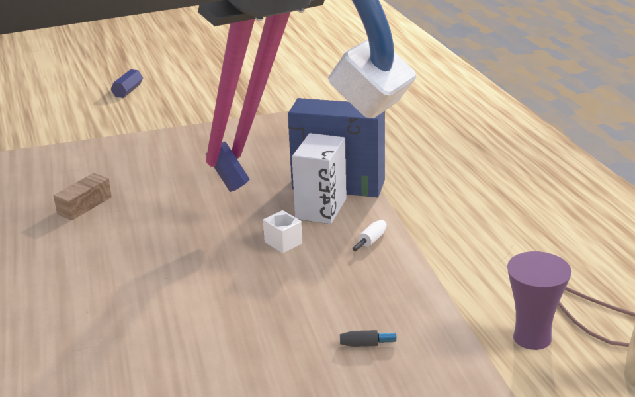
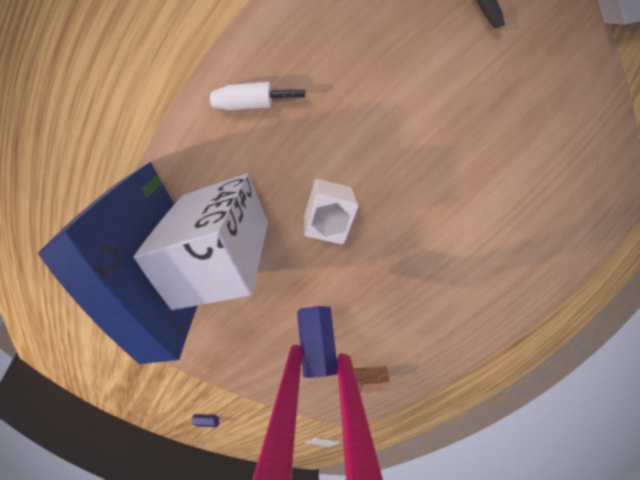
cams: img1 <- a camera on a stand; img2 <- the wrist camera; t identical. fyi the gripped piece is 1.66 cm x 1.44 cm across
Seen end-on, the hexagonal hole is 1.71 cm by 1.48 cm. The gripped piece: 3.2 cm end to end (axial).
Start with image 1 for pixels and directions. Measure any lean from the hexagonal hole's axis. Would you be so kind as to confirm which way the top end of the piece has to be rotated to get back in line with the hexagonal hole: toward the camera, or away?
Toward
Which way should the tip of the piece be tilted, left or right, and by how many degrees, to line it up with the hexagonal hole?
Left, 28 degrees
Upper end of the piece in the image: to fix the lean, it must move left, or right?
right
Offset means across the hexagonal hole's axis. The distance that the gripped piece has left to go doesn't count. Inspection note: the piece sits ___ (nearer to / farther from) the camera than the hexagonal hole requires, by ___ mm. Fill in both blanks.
Farther from, 31.2 mm
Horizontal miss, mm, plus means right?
-27.1 mm
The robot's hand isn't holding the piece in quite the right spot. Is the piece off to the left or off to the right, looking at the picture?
It's off to the left.
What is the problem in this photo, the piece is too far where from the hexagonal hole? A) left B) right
A
